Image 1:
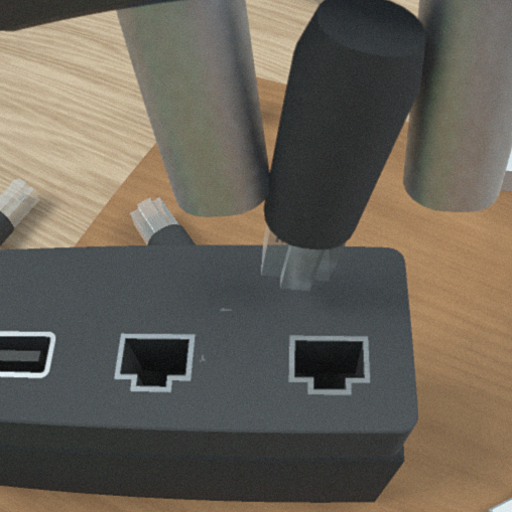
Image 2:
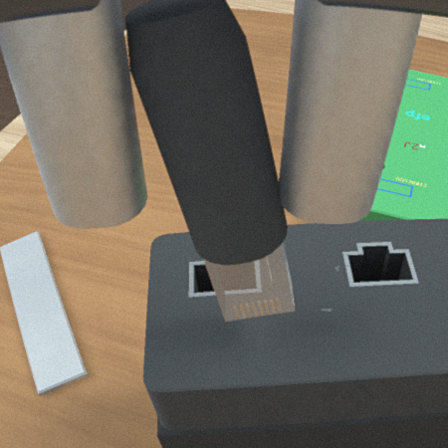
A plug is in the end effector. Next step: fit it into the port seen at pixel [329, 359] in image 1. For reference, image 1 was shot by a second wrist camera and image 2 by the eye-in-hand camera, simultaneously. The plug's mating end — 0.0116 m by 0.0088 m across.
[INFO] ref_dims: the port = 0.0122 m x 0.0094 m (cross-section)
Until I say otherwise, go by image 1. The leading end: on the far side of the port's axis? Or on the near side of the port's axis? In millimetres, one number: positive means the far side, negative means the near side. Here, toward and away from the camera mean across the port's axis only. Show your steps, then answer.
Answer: Image 1: leading end at [295, 261], port at [329, 359]
Image 2: leading end at [259, 302], port at [224, 276]
Let g be the gap along the axis, d the offset away from image 1's camera, and s the offset to the right in image 1
s ≈ -6.8 mm
In image 1 it looks 15.8 mm out along the axis: 0.42 g + 0.91 d + 0.07 s = 15.8
In image 2 it looks -5.0 mm out along the axis: 0.64 g - 0.76 d + 0.08 s = -5.0
Solving: g = 9.2 mm, d = 13.6 mm
Answer: 13.6
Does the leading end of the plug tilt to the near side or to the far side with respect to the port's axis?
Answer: far side
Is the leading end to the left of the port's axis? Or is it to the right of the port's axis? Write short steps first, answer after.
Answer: Leading end at [295, 261], port at [329, 359]
Gap along the axis ≈ 9.4 mm
Pushed straight in, it lands at [295, 290]
Its miss has a component of 37.6 px left
Scale that way ≈ 5.55 px/mm
Offset = 37.6 / 5.55 = 6.8 mm
Answer: left
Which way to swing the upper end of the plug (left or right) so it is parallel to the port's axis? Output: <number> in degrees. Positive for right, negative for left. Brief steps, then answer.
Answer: Leading end at [295, 261]
50 mm back along its center line: [369, 32]
If it were straight, that would be at [299, 1]
The difference has a component of 71.8 px right
At about 9.74 px/mm, that's 71.8 / 9.74 = 7.4 mm
Its upper end leans asin(7.4 / 50) = 9° that way, so its leading end points left
Answer: -9
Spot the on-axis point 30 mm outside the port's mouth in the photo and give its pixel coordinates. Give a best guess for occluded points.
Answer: [341, 262]
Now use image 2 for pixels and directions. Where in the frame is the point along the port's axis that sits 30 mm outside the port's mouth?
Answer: [209, 155]
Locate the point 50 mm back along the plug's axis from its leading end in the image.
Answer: [175, 14]
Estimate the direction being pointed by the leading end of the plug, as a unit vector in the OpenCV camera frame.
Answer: [0.25, 0.59, 0.77]
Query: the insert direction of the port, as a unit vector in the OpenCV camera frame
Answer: [0.11, 0.53, 0.84]
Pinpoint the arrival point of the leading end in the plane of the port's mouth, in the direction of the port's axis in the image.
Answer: [260, 333]
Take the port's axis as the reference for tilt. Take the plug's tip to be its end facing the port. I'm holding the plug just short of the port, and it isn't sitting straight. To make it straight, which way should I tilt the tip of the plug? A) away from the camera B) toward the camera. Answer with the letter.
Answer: A
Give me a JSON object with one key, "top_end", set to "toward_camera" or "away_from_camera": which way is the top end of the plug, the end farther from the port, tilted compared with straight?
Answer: {"top_end": "away_from_camera"}
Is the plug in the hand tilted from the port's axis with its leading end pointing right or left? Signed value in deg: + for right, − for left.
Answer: 8
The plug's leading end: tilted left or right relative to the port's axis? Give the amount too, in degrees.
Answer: right, 8°
